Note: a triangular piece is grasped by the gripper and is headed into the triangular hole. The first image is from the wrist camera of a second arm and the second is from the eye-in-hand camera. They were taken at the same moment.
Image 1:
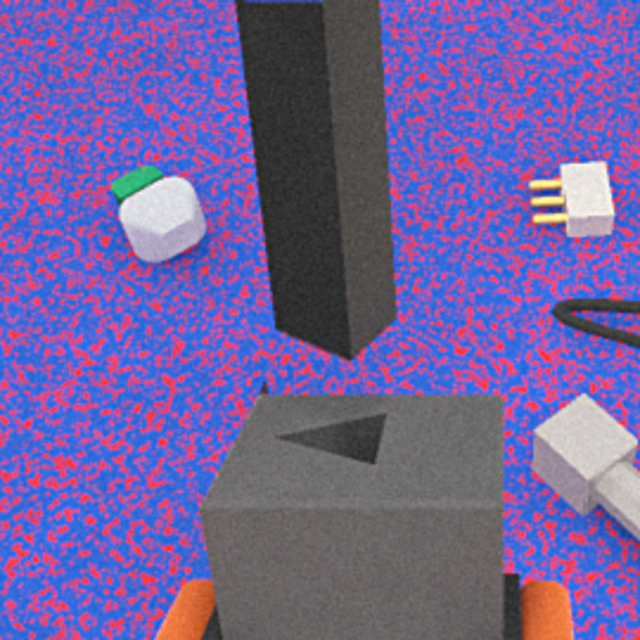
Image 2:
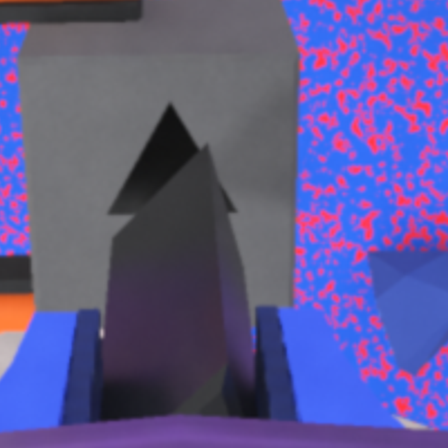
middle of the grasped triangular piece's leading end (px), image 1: (342, 342)
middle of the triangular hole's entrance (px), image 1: (345, 437)
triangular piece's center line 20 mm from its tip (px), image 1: (324, 139)
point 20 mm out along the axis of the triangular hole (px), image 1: (328, 253)
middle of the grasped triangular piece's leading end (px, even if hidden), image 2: (187, 213)
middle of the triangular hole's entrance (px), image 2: (171, 177)
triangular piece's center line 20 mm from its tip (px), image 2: (191, 294)
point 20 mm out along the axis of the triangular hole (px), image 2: (172, 247)
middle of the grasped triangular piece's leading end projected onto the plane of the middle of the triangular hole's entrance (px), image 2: (186, 179)
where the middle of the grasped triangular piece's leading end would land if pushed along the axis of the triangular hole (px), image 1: (350, 431)
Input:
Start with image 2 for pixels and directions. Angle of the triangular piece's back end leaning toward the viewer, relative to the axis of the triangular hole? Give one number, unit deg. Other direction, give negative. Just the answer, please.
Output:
0.0
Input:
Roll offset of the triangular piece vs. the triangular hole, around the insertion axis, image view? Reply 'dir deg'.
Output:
cw 14.9
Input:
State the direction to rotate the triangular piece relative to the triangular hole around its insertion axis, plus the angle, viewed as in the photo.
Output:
counterclockwise, 14.9°
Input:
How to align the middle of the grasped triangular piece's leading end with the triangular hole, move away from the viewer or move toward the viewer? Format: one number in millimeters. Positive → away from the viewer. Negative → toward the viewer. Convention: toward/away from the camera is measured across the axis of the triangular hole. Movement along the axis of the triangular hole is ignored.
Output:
-0.3
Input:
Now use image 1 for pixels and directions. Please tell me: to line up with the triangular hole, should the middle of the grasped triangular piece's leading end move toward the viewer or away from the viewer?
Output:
toward
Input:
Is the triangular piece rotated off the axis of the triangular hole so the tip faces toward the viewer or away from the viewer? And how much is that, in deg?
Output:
0.0 deg
